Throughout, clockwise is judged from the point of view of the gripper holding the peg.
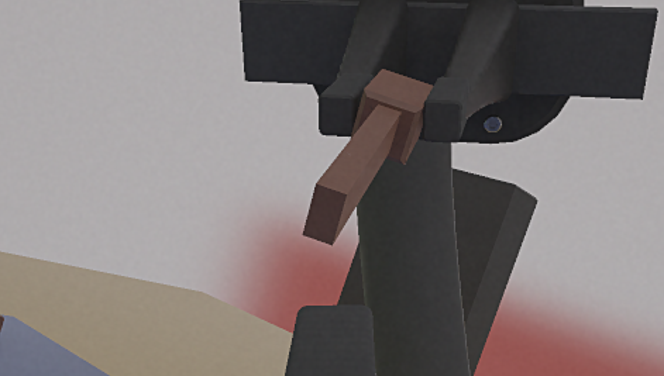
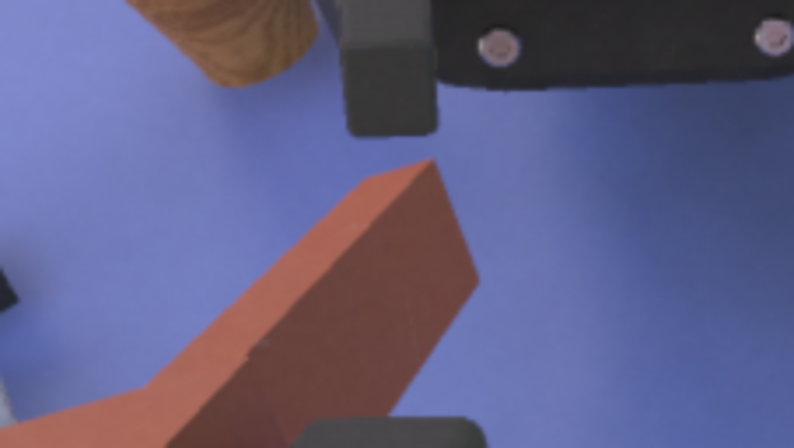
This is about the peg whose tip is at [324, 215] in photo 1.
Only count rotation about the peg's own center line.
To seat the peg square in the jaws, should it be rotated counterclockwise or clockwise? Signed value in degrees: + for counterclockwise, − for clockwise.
-15.6

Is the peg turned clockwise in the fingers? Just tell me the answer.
no
